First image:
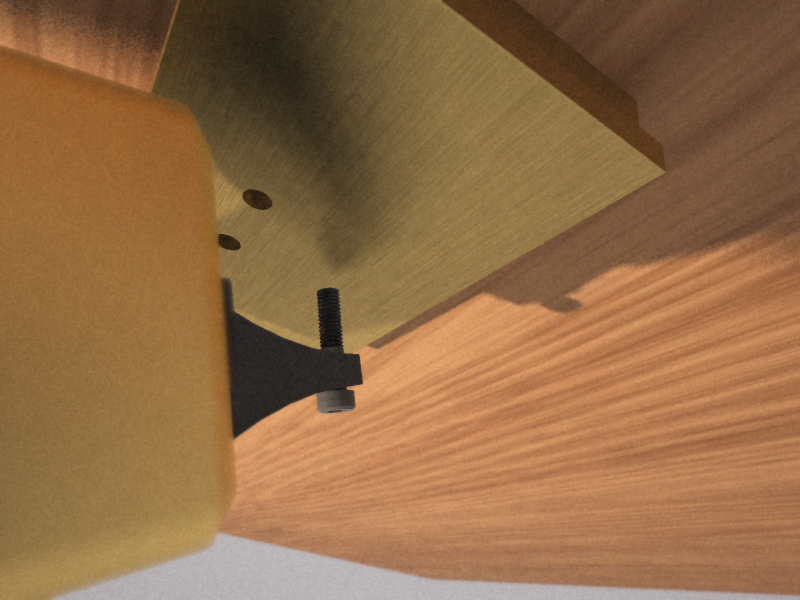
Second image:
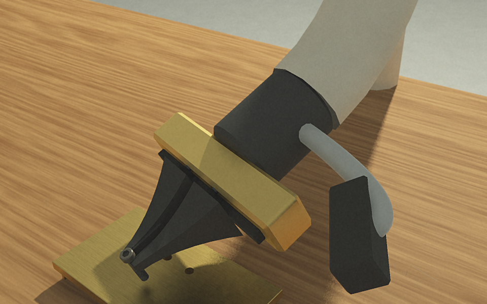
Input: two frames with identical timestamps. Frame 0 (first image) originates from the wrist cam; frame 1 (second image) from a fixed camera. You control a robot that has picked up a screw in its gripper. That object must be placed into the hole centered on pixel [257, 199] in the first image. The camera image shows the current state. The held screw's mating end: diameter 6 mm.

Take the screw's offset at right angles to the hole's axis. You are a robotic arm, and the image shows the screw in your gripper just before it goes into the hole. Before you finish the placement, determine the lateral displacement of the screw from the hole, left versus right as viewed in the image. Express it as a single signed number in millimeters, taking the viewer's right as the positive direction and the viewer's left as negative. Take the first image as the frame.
+22 mm
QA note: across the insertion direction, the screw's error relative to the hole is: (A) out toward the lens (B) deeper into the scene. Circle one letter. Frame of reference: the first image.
B
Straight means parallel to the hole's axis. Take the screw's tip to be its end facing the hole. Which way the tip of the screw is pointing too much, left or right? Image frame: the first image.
It points too much to the left.
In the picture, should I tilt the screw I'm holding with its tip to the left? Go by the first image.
No
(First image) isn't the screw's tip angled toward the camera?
yes
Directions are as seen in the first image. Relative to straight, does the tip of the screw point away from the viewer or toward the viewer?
toward
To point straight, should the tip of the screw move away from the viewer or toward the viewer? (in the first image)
away
